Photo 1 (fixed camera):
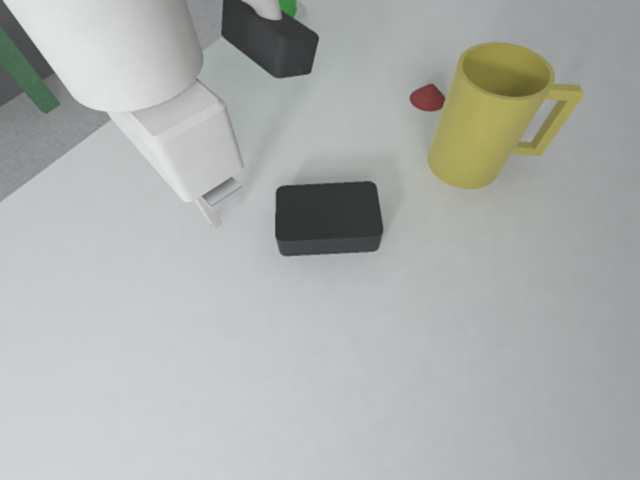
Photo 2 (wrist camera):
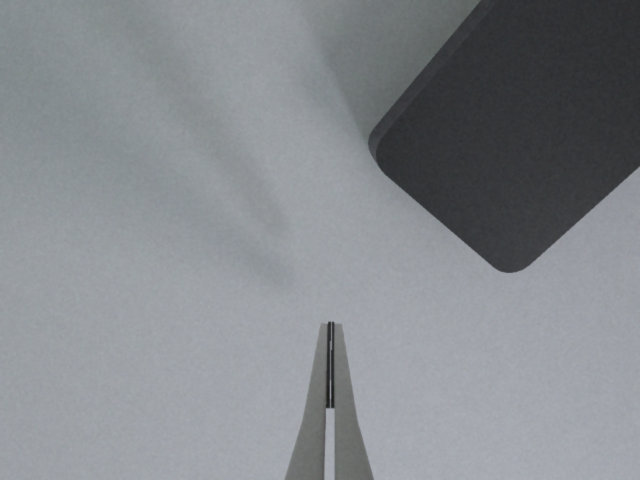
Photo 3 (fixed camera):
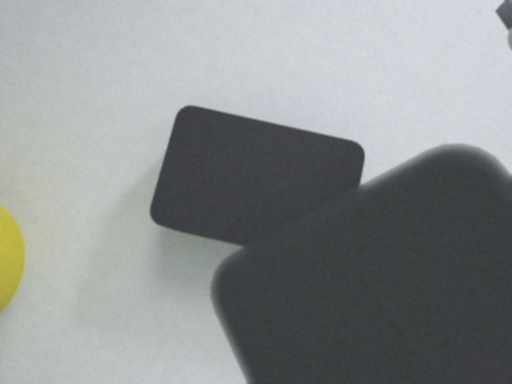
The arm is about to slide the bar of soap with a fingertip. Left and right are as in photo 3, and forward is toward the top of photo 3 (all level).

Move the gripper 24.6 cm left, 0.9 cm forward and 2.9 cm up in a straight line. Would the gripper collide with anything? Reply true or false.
true
